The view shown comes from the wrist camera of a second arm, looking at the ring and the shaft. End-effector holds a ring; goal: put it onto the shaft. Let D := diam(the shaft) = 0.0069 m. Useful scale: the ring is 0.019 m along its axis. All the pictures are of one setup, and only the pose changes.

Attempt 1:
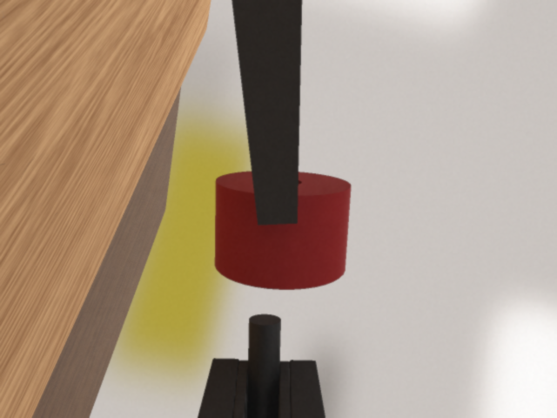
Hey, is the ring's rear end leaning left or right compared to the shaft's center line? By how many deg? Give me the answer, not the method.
1° right

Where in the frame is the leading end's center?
(279, 265)

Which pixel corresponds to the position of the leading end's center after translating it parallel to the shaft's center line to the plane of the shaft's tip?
(278, 314)

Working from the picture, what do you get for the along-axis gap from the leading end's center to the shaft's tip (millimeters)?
11.0

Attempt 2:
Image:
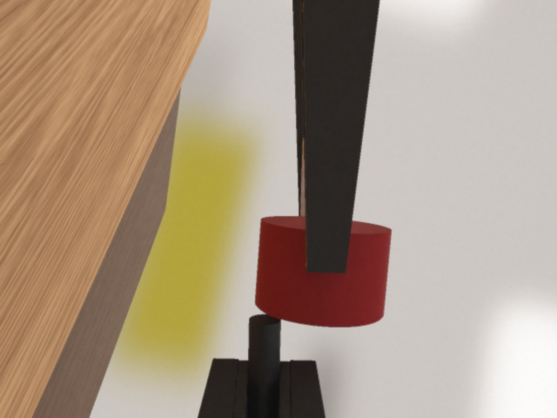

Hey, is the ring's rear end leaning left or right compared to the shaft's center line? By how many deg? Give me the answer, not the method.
3° right

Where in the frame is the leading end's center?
(318, 307)

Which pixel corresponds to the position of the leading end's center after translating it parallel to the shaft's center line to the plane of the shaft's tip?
(318, 315)

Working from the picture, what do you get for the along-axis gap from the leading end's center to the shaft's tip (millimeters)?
1.8

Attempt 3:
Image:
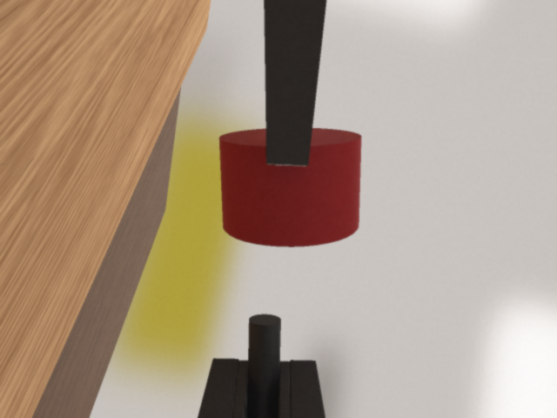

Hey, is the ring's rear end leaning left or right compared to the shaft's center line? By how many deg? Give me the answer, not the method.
2° left

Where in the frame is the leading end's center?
(290, 224)

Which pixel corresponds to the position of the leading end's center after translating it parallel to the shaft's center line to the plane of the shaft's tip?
(288, 319)

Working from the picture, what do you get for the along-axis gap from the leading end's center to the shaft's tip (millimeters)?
20.6

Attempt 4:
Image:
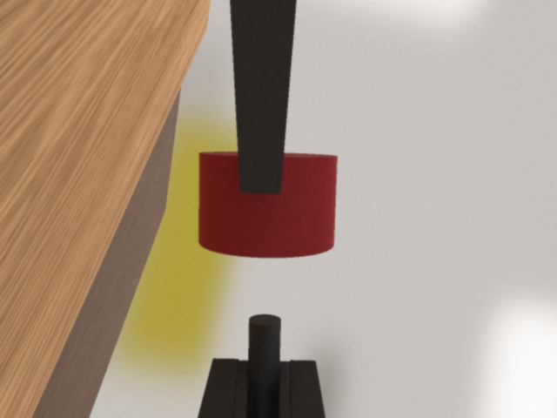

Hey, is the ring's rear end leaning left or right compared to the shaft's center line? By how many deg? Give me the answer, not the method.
0°

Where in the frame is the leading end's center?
(266, 243)

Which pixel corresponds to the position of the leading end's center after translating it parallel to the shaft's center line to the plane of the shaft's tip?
(264, 319)

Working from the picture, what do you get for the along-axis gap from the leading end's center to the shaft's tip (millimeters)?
16.6

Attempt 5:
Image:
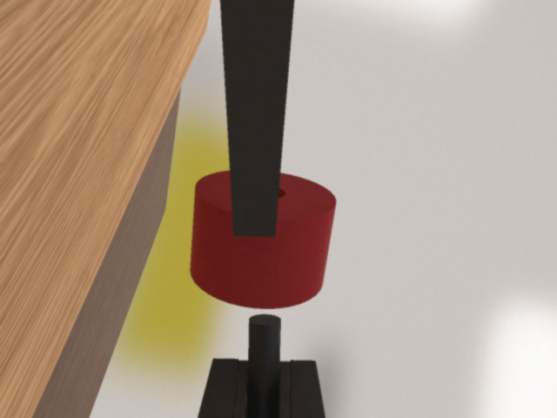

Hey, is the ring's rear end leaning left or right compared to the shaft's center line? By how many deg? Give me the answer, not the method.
5° right

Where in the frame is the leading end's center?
(257, 273)

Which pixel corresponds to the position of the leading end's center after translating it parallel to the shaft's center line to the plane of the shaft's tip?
(256, 318)

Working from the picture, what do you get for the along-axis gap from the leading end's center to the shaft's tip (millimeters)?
9.9

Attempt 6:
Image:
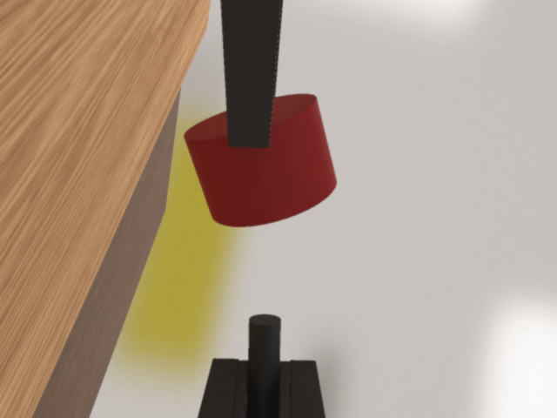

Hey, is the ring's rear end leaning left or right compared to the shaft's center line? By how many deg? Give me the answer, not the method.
17° left

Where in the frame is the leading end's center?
(273, 197)

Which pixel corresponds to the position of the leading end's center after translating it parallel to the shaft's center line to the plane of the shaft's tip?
(271, 311)

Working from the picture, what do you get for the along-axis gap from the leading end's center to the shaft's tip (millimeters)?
25.8

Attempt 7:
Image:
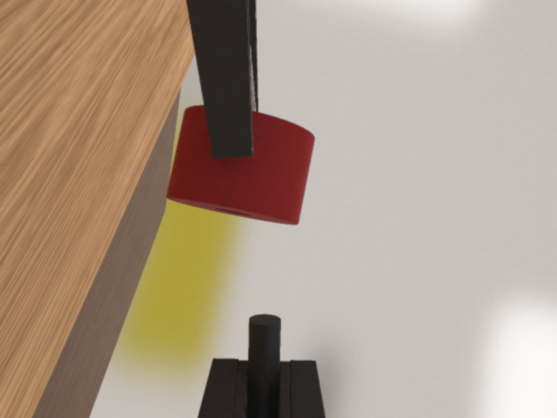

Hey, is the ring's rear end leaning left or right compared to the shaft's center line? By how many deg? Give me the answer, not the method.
10° right

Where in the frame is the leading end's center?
(232, 212)

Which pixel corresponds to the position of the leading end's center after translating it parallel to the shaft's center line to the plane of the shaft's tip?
(231, 316)

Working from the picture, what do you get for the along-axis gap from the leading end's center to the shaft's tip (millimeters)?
22.9

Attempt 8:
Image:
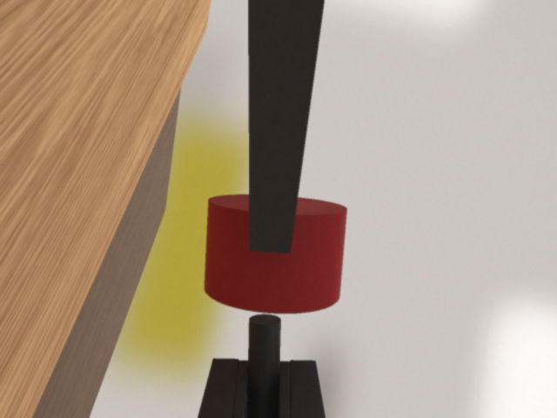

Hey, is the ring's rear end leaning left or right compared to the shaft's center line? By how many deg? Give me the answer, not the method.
2° right

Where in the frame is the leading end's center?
(272, 291)

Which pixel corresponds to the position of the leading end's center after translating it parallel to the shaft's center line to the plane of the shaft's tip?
(271, 322)

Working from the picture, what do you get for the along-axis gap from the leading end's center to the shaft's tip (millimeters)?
6.8
